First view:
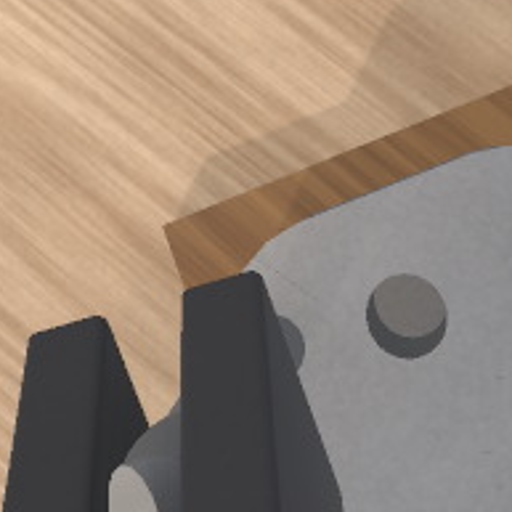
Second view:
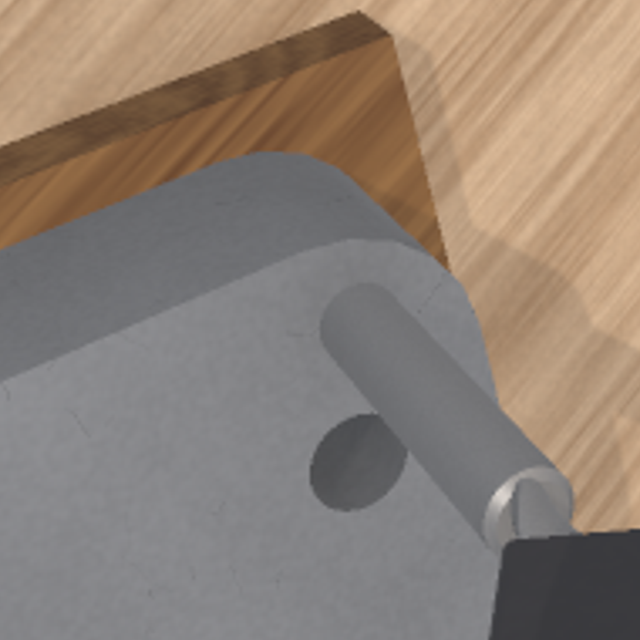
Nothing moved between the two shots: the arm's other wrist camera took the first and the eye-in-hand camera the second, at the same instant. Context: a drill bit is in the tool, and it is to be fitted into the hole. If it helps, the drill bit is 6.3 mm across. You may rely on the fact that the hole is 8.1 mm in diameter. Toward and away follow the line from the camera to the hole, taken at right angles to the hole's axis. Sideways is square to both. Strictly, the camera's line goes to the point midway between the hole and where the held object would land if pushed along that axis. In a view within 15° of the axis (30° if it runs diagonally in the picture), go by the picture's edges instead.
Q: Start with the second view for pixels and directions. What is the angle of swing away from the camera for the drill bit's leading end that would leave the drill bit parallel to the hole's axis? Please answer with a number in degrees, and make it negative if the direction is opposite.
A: -1
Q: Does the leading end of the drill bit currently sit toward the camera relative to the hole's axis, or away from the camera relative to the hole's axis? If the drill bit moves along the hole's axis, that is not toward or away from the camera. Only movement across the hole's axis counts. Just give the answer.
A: toward
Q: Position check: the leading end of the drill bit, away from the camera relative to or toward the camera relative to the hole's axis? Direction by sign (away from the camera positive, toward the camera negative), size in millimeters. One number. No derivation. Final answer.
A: -11.6
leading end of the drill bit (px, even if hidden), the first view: (274, 346)
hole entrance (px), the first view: (406, 316)
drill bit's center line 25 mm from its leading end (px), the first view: (241, 389)
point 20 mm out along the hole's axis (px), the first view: (400, 341)
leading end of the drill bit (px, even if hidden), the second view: (356, 319)
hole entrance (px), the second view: (359, 462)
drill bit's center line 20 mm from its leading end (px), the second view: (460, 437)
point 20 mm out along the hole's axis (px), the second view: (463, 594)
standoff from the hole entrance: 2.5 mm
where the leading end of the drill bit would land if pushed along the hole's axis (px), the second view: (344, 305)
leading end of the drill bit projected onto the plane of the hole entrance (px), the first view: (276, 343)
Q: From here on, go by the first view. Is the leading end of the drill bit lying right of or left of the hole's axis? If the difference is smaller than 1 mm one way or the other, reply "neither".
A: left
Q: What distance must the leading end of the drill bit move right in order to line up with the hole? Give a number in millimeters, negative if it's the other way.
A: 13.1
